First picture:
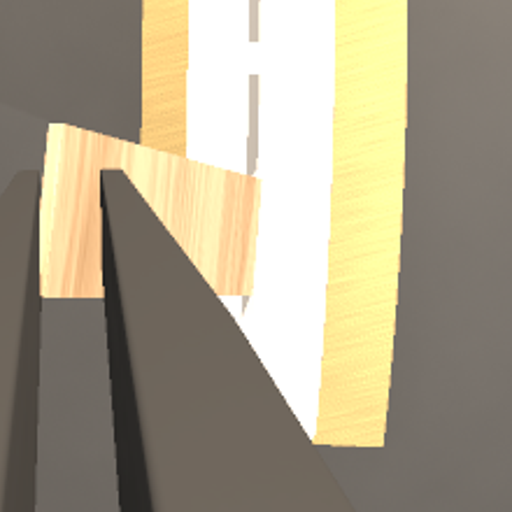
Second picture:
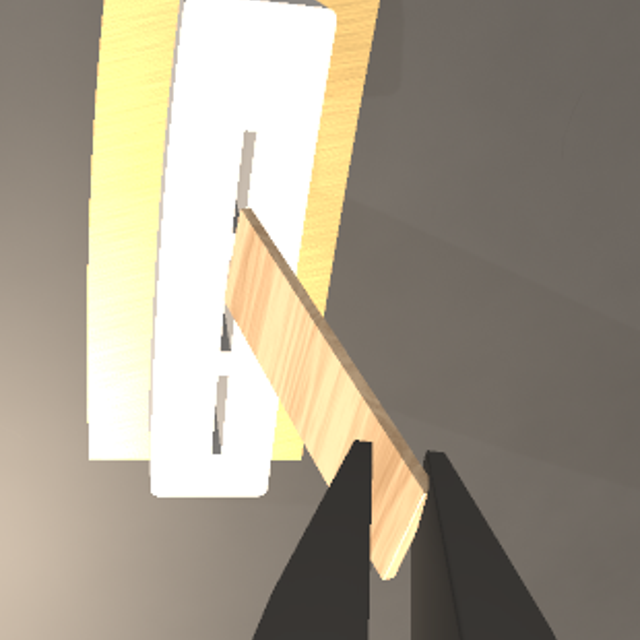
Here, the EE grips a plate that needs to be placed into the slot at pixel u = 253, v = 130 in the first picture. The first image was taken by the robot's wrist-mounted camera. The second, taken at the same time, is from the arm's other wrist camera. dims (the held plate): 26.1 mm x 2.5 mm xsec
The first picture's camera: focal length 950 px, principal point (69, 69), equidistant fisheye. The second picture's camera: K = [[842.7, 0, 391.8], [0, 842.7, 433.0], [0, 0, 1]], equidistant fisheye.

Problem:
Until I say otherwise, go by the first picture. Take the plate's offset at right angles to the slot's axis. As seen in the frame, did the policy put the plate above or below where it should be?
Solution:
Below
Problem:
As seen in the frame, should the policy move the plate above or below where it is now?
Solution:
Above
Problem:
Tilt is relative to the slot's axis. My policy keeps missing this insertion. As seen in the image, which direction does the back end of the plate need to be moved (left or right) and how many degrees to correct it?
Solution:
Right, 17 degrees
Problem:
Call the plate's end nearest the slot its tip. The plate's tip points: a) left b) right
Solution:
b
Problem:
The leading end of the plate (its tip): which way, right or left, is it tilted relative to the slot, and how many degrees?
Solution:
Right, 17°
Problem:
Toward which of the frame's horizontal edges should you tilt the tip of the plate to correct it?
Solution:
Toward the top edge
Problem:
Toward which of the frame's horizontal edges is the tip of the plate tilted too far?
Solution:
Toward the bottom edge
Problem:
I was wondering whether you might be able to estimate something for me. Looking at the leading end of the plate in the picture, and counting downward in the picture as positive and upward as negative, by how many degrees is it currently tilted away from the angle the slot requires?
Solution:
+13°
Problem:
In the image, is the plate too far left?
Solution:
No
